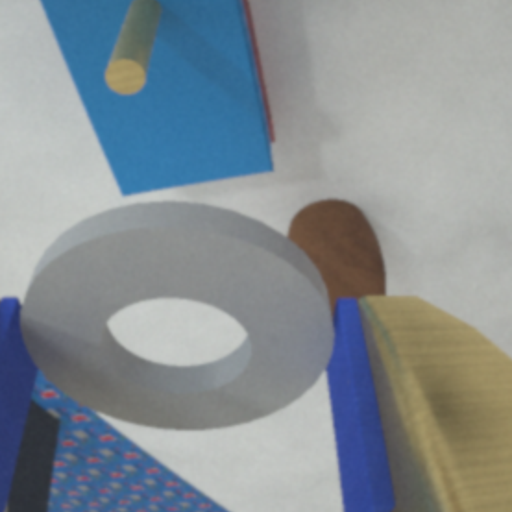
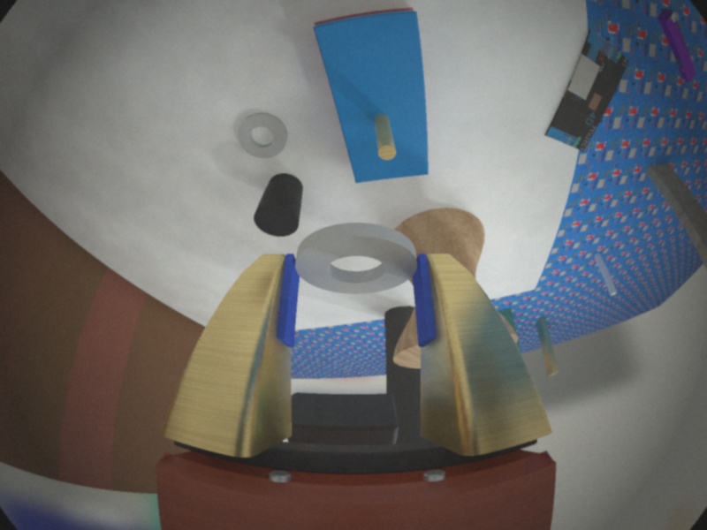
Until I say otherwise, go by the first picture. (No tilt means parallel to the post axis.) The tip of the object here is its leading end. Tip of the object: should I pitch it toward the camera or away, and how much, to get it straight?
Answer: Toward, 5°
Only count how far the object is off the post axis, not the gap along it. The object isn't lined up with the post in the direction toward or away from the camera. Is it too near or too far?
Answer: Too near
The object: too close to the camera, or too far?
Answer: Too close
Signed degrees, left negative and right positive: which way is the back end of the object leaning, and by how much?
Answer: -2°
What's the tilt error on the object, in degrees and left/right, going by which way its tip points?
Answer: 2° right
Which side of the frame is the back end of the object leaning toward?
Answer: Left
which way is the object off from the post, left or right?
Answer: right
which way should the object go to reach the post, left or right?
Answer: left
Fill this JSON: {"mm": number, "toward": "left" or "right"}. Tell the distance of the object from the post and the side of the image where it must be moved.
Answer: {"mm": 14.4, "toward": "left"}
